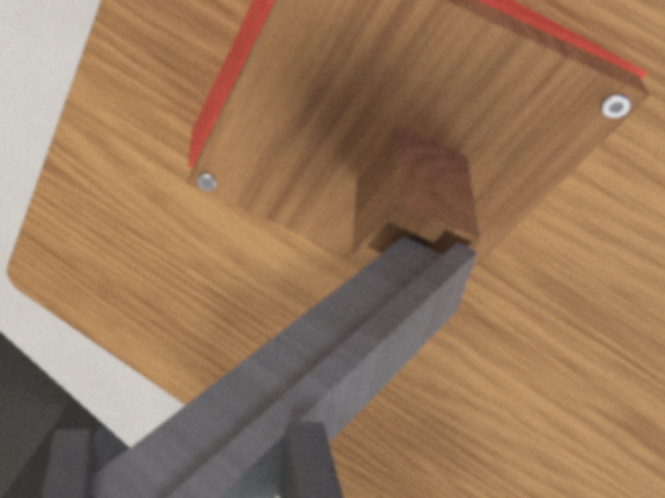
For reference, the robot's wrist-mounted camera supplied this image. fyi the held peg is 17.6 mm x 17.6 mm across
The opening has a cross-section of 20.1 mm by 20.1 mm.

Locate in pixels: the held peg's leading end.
(432, 265)

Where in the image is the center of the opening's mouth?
(413, 250)

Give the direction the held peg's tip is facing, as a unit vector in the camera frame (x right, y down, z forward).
[0.69, -0.31, 0.65]

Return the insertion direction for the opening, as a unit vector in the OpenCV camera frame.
[0.24, -0.60, 0.76]

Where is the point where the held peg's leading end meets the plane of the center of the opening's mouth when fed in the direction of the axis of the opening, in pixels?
(431, 251)

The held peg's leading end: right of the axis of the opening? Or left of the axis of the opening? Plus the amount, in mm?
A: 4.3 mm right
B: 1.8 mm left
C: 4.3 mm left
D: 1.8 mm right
A

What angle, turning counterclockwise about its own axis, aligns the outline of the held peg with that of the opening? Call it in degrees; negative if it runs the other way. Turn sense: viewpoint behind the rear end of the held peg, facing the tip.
-21

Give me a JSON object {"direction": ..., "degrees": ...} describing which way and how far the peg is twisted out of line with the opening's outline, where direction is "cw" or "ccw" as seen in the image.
{"direction": "ccw", "degrees": 21}

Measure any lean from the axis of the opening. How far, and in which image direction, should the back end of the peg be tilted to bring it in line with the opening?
27° to the right

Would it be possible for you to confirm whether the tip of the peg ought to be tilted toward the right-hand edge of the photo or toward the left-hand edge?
It ought to be tilted toward the left-hand edge.

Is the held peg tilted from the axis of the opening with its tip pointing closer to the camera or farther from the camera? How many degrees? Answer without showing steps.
farther, 18°

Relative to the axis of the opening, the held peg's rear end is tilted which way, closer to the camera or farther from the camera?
closer
